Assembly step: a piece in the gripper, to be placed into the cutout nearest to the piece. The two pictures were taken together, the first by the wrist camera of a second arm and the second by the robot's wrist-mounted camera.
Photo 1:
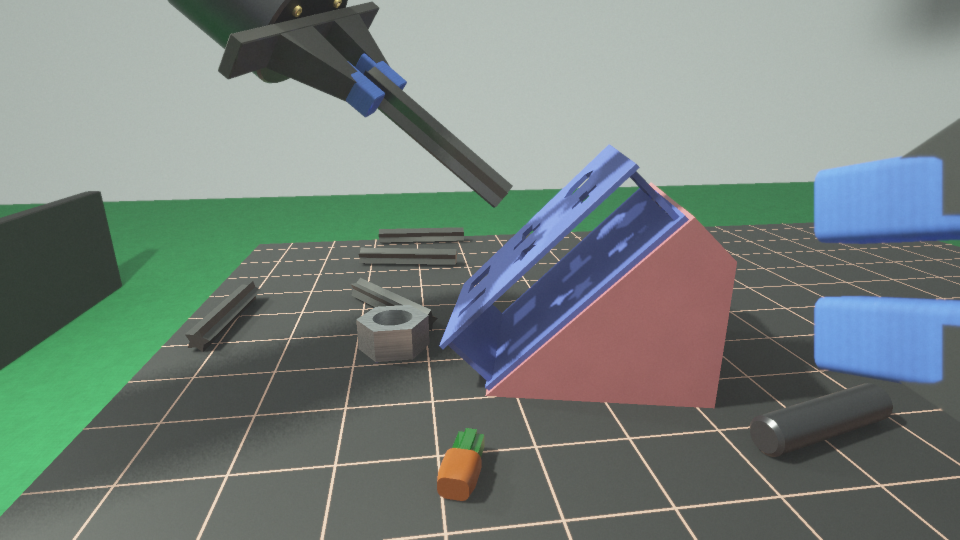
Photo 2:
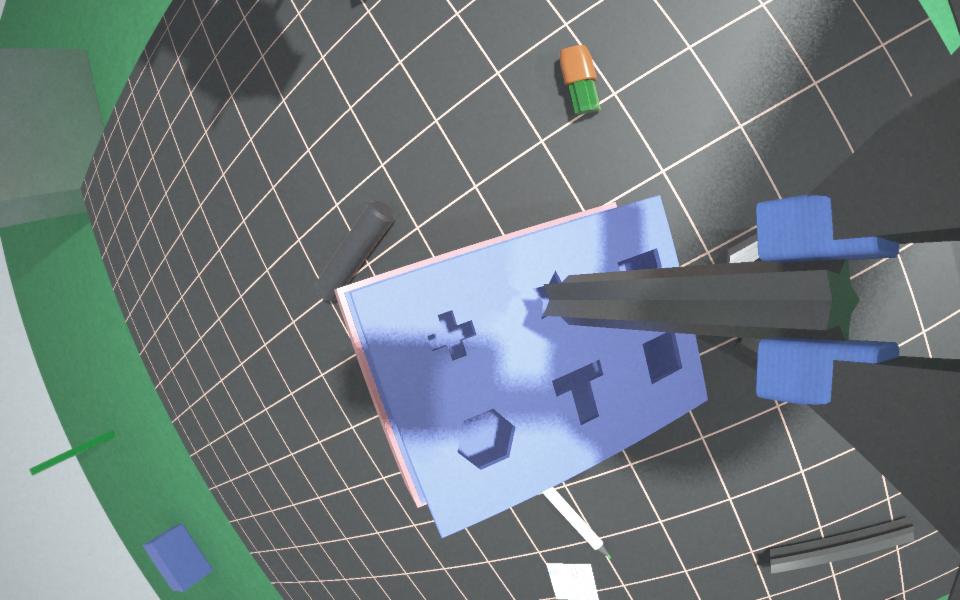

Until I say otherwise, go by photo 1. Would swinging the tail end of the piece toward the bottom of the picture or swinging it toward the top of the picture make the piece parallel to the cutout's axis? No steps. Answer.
Up
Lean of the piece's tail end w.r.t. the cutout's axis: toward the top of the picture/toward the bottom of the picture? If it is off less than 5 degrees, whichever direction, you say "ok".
ok
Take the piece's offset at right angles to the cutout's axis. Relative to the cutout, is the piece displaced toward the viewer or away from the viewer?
Toward the viewer
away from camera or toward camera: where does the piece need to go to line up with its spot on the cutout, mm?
away from camera, 5.9 mm
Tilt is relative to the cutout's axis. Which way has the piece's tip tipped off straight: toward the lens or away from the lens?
Toward the lens, by 2°.
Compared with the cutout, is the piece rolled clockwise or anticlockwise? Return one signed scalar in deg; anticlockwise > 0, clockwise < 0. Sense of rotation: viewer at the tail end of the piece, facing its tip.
-18
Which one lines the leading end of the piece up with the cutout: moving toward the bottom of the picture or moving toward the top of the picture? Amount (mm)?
Down, 11.9 mm
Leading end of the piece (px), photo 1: (503, 198)
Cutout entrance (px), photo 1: (525, 252)
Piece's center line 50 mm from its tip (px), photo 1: (427, 133)
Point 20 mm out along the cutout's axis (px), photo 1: (498, 226)
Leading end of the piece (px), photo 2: (561, 300)
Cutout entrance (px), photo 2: (555, 297)
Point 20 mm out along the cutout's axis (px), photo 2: (583, 297)
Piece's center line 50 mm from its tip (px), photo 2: (680, 300)
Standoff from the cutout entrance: 29.2 mm
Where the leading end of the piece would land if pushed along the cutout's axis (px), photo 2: (523, 299)
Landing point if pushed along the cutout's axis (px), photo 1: (542, 237)
